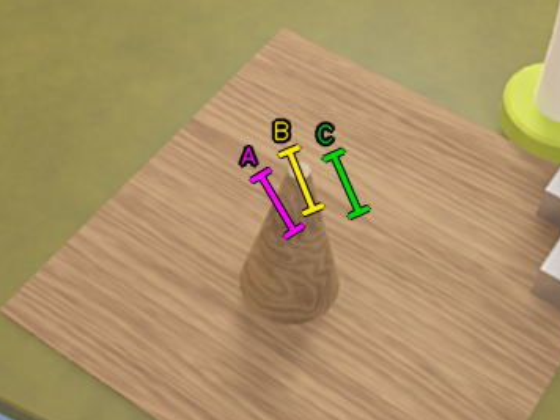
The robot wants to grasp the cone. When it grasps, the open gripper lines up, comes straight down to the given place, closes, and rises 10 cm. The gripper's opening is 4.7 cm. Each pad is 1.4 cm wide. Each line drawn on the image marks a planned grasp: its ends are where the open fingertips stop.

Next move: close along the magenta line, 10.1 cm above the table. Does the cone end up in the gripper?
No
